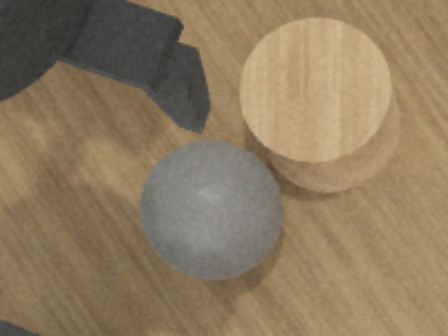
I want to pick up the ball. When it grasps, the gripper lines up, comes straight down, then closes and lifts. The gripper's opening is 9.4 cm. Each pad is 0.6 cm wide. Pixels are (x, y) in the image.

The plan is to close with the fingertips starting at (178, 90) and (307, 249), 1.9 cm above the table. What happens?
A finger catches its edge, and pushes it aside.
